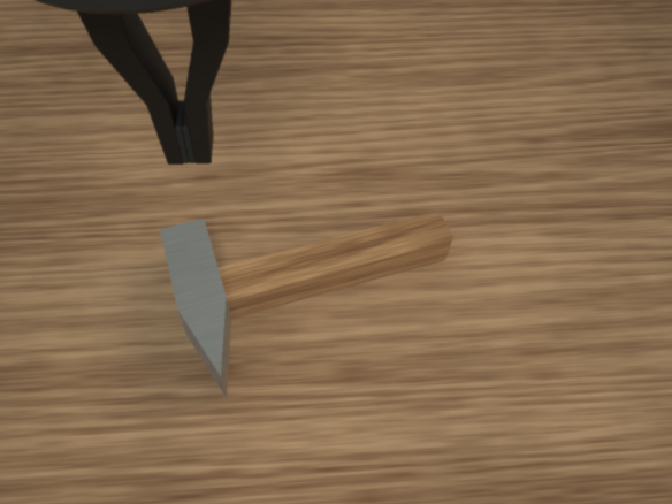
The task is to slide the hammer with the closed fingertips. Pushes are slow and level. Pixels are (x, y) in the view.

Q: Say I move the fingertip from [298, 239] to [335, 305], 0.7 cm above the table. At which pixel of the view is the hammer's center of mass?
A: [211, 289]

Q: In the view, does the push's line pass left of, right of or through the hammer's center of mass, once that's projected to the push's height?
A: Right of it

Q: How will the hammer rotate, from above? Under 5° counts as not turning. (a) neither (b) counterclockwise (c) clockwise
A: c
